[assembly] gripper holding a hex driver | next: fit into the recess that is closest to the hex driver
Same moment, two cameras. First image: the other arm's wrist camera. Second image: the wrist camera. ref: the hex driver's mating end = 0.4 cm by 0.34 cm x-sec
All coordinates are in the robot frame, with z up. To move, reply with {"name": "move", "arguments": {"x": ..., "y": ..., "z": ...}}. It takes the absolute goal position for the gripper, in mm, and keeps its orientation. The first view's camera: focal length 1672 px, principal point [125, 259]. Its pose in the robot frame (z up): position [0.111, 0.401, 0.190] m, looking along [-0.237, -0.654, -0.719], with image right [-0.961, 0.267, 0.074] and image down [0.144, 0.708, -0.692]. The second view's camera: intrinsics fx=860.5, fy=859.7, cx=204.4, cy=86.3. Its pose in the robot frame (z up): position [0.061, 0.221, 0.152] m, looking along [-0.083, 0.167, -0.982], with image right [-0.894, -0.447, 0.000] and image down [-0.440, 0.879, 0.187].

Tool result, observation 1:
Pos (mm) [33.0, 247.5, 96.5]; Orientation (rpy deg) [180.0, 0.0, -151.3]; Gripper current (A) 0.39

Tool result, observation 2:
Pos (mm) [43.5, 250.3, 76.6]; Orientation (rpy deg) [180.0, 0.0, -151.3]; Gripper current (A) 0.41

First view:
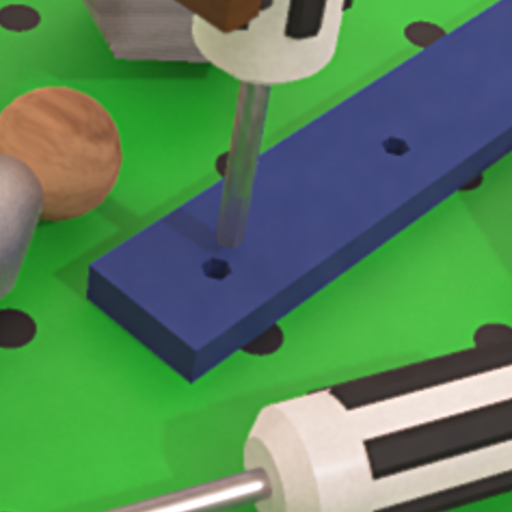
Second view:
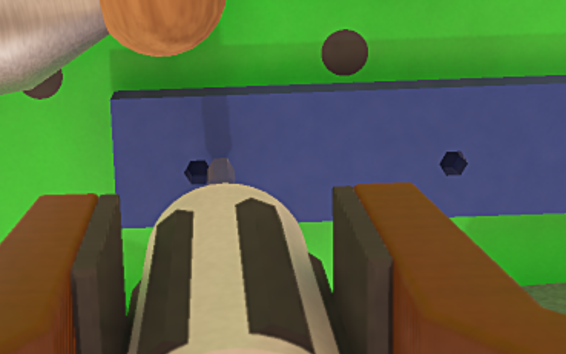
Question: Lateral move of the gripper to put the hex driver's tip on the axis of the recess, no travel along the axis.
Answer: {"name": "move", "arguments": {"x": 46.0, "y": 253.0, "z": 76.6}}
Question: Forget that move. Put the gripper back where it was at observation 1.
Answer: {"name": "move", "arguments": {"x": 33.0, "y": 247.5, "z": 96.5}}
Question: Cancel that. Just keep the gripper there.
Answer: {"name": "move", "arguments": {"x": 43.5, "y": 250.3, "z": 76.6}}
